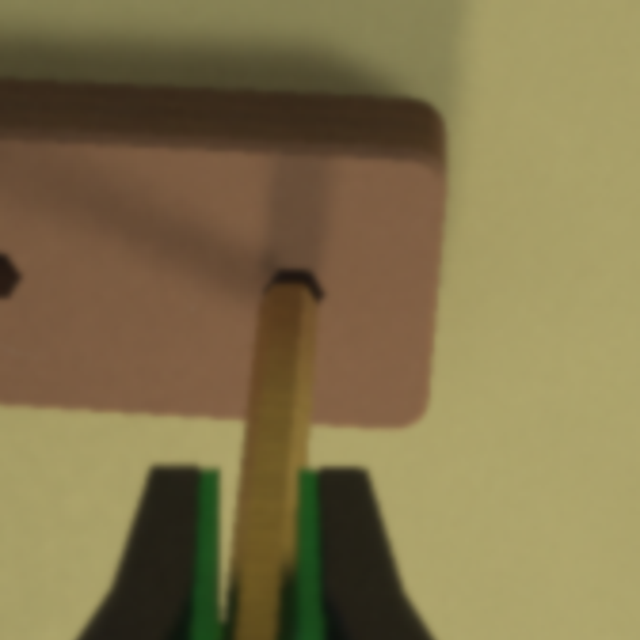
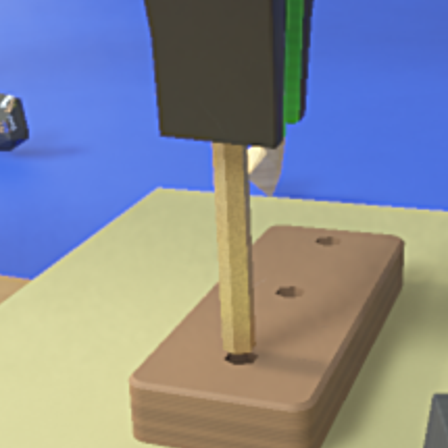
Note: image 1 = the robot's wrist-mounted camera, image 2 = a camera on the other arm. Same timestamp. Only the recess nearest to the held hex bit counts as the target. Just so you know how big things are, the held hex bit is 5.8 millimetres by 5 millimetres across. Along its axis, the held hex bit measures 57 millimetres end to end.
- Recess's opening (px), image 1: (294, 292)
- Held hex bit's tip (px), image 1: (288, 303)
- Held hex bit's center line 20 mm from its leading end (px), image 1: (277, 427)
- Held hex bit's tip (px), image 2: (239, 348)
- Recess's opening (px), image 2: (241, 357)
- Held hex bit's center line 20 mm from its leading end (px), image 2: (234, 239)
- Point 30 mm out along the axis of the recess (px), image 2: (236, 190)
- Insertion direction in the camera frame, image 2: [0.03, 0.90, 0.43]
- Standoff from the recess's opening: 2 mm
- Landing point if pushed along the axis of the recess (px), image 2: (239, 356)
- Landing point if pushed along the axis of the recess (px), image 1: (289, 295)
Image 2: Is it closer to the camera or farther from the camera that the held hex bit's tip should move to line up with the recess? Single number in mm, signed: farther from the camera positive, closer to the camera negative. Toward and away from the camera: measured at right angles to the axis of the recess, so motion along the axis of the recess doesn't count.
-1
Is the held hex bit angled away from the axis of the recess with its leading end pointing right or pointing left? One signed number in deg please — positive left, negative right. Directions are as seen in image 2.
-1
